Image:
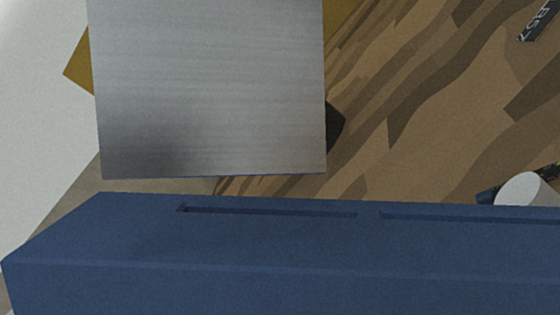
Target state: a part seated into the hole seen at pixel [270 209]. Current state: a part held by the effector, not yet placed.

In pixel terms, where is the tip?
[220, 176]

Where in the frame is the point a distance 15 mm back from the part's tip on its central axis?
[213, 61]

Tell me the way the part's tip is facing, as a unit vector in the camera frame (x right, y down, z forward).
[0.03, 0.99, 0.15]

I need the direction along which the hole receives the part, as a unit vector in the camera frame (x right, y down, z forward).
[-0.02, 0.91, 0.42]

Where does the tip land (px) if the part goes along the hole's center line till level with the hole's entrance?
[225, 242]

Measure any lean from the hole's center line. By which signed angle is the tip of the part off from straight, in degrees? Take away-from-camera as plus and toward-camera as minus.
-17°

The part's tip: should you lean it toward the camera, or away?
away

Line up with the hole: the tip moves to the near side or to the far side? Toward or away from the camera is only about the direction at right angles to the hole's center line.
Far side

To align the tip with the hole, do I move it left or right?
Right

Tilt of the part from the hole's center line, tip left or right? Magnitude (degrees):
0°

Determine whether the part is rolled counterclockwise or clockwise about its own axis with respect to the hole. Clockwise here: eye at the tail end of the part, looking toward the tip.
Counterclockwise

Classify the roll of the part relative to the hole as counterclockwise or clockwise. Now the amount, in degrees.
22° counterclockwise
